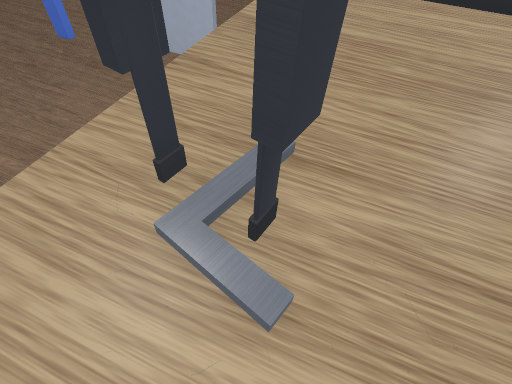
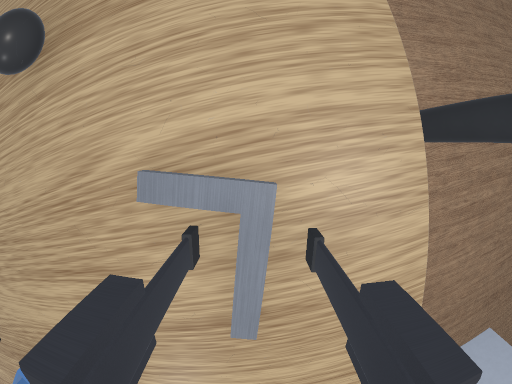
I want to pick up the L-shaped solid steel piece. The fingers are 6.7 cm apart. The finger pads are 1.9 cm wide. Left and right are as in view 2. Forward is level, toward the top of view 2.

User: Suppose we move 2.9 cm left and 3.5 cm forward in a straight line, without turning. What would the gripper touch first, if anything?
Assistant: The L-shaped solid steel piece
